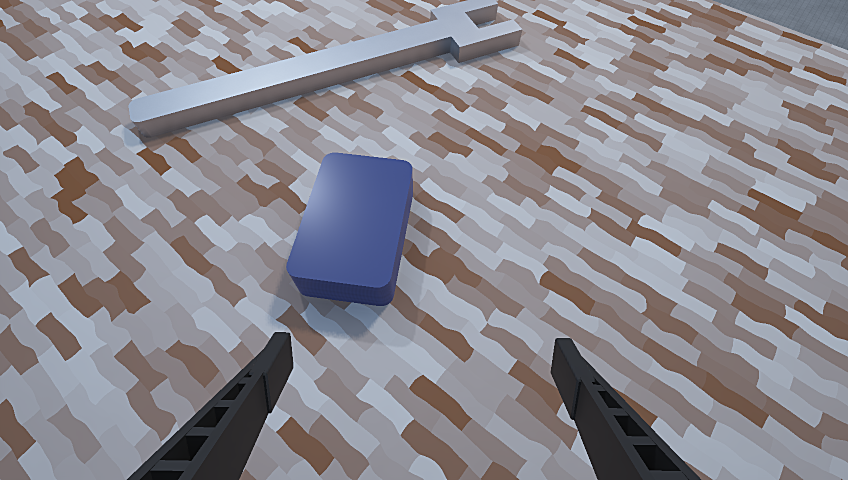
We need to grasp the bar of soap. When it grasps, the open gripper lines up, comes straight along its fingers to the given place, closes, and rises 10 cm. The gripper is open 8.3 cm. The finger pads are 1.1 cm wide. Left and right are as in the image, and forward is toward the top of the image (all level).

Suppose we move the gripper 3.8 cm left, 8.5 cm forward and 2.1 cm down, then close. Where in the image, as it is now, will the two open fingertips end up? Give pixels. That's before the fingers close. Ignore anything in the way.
(252, 181) and (430, 185)

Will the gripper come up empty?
Yes
